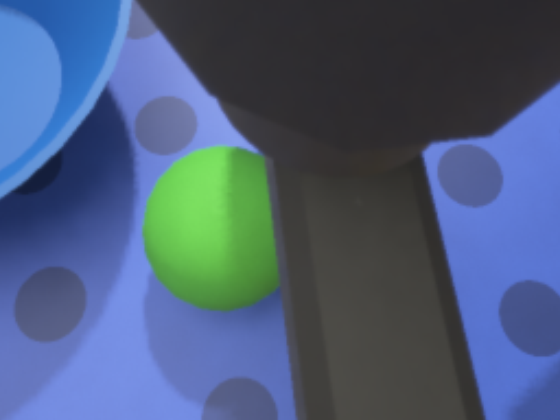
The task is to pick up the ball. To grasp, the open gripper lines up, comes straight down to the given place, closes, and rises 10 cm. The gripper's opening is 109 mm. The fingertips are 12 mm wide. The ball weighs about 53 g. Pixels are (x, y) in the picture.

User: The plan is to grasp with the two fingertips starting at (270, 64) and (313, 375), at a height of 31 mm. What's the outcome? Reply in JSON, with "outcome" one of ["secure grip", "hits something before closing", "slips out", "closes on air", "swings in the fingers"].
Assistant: {"outcome": "slips out"}
